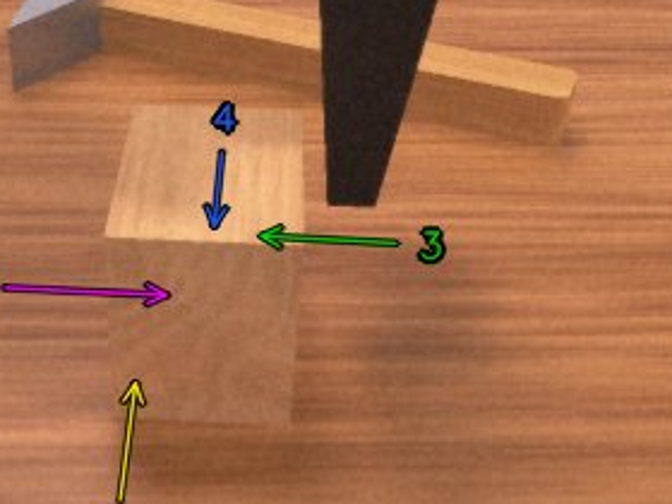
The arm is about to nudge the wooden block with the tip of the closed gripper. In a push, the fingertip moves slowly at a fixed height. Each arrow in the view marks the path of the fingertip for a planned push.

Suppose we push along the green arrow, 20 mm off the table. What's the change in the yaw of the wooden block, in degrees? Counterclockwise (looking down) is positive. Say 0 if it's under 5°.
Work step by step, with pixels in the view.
The push goes from (396, 243) to (261, 236).
In the view, it goes mostly left.
The center of mass is at (210, 260). Projected to the push's height, it's at (209, 296).
The push's line passes above the center of mass.
Pushing left, above the center of mass, turns it counterclockwise.
Answer: 23
